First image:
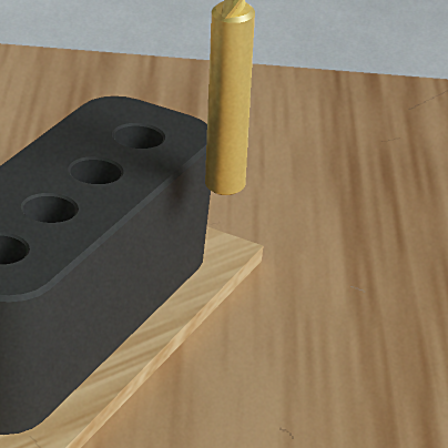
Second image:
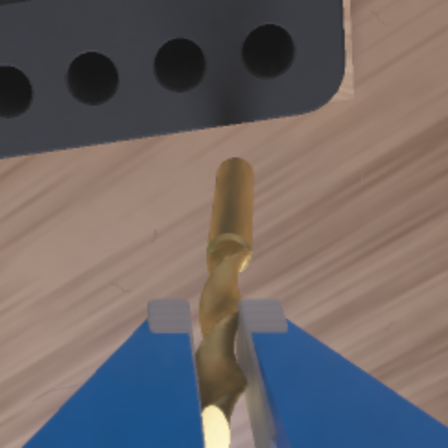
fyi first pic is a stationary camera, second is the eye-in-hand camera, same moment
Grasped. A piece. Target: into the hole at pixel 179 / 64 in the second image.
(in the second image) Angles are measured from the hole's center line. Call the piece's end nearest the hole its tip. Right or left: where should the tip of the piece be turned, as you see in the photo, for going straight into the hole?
left

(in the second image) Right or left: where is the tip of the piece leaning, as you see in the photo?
right

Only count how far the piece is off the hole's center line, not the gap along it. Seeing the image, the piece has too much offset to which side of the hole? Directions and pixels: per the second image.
The right

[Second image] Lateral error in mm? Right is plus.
6.1 mm

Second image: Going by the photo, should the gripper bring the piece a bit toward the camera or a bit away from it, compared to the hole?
A bit toward the camera, 25.1 mm.

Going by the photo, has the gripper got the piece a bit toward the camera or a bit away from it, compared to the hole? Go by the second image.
A bit away from the camera, 25.1 mm.
